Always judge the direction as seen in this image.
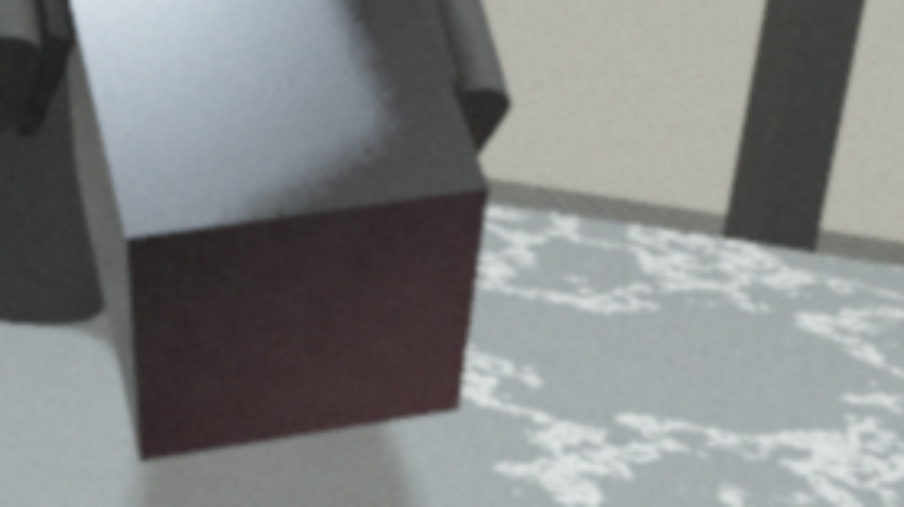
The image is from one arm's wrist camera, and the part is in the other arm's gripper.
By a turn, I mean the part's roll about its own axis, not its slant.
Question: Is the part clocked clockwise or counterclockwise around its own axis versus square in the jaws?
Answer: Counterclockwise
